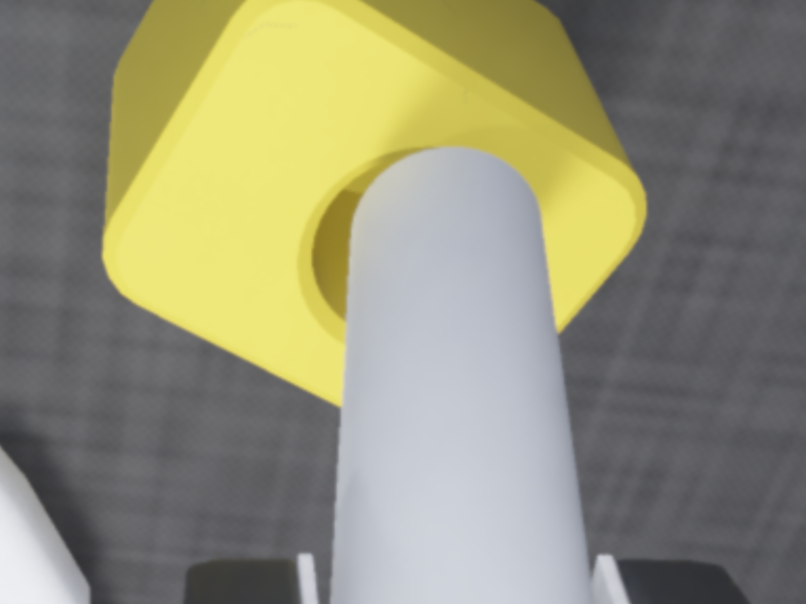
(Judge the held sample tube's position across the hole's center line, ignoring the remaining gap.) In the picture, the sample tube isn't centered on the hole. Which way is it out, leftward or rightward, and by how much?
Rightward, 3.0 mm
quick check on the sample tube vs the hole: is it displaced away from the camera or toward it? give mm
toward the camera, 4.0 mm
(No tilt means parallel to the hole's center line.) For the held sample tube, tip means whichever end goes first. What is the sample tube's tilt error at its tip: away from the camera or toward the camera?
The tip is off by 2° away from the camera.
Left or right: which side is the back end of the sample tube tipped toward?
Left
